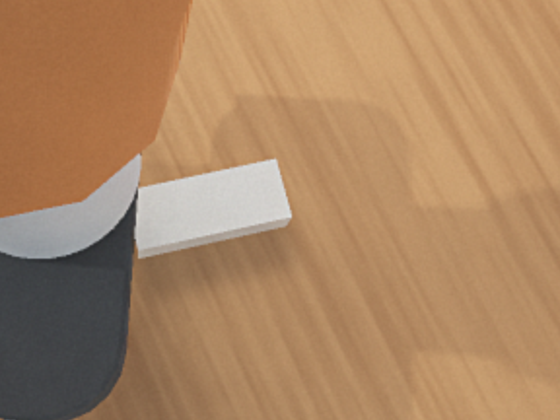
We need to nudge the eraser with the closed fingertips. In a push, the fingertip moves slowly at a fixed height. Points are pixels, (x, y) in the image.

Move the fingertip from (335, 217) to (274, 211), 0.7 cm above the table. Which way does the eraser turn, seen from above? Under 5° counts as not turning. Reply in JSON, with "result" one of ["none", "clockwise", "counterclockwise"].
{"result": "none"}
